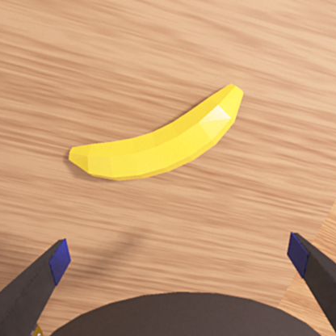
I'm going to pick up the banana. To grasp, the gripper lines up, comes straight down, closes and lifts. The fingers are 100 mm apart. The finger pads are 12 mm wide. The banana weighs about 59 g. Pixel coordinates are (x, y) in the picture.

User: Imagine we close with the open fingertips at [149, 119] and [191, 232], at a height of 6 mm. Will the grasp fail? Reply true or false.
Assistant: false
